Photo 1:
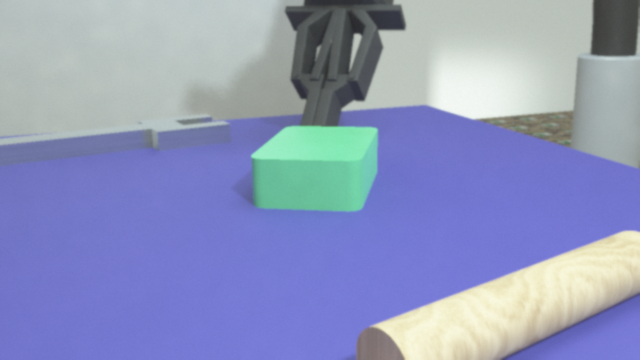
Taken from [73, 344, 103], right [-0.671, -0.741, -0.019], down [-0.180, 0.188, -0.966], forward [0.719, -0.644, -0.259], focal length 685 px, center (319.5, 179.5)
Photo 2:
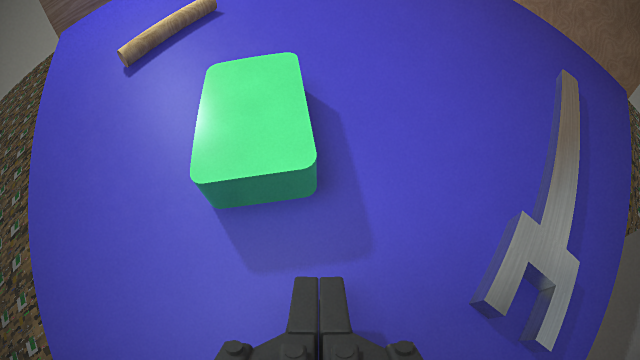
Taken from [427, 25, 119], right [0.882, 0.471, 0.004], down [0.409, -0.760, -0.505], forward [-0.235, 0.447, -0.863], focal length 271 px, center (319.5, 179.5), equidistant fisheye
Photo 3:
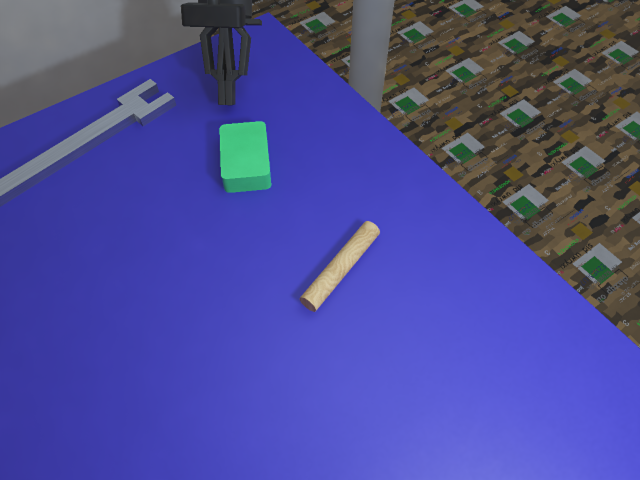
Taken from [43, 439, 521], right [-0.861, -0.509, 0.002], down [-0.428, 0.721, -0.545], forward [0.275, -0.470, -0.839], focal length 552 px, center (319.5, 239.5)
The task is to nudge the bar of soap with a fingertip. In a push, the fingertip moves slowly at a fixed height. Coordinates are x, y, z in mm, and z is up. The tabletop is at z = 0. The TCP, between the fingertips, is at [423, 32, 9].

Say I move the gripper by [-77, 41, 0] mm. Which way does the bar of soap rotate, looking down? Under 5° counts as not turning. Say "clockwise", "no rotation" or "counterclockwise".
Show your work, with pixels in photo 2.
The push goes from [318, 303] to [225, 153].
In photo 2, it goes mostly up.
The center of mass is at [254, 120]. Projected to the push's height, it's at [255, 125].
The push's line passes left of the center of mass.
Pushing up, left of the center of mass, turns it clockwise.
Answer: clockwise

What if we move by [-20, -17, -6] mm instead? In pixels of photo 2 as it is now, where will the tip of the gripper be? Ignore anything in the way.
[257, 314]

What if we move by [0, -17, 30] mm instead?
[291, 345]
